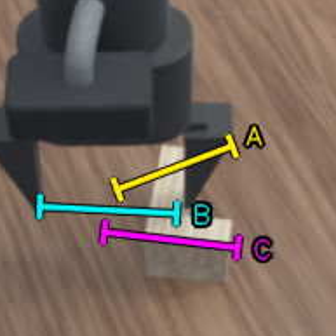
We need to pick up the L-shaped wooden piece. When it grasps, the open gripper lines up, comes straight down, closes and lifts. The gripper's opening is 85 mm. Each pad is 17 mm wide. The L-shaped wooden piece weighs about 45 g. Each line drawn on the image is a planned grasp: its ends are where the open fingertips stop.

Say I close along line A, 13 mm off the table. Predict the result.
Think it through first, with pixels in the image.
Open fingertips: [117, 189] and [232, 146]
Way in: clear.
The fingers overlap it by 20 mm from their tips.
They meet a corner or a slope.
That's too steep for friction to hold.
Answer: It slips out as the fingers close.
